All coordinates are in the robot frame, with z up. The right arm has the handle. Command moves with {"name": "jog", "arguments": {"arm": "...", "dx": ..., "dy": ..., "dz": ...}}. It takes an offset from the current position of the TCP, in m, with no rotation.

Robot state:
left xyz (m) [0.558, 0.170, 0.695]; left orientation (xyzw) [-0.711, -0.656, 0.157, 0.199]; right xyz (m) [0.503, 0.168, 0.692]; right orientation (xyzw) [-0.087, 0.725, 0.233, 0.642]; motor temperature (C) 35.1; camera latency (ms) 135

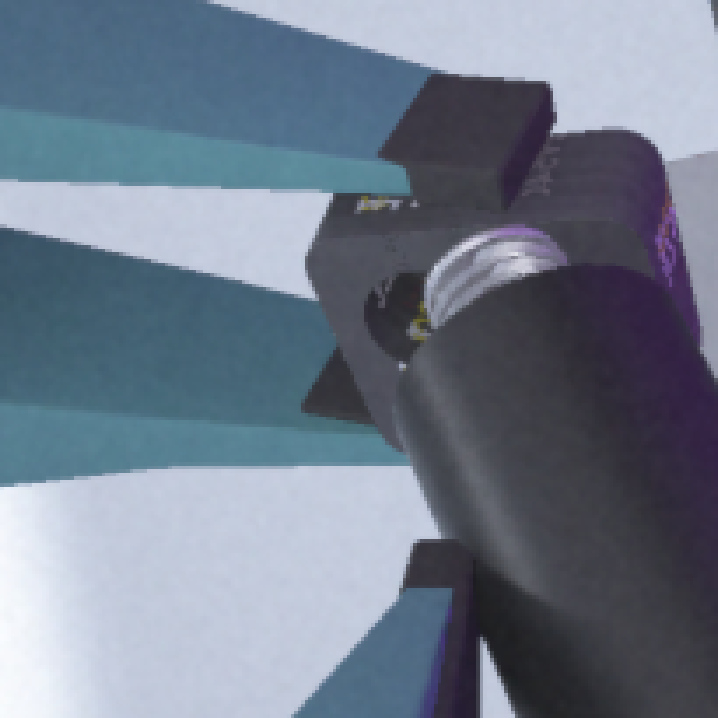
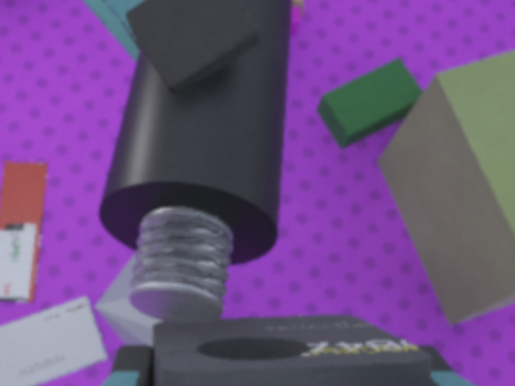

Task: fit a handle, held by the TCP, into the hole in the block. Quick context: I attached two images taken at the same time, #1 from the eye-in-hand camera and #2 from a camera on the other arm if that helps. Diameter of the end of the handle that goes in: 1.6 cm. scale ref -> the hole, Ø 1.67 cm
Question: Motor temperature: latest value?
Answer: 35.1 C
